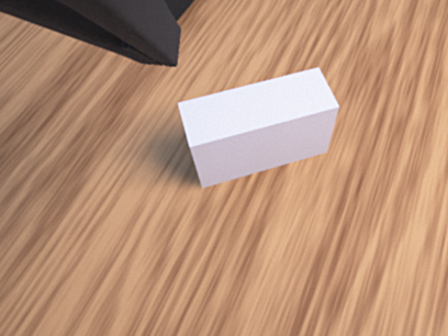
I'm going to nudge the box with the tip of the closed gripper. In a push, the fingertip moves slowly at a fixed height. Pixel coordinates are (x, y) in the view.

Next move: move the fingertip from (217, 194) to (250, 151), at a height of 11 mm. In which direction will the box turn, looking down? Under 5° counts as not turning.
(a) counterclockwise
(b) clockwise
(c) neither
b
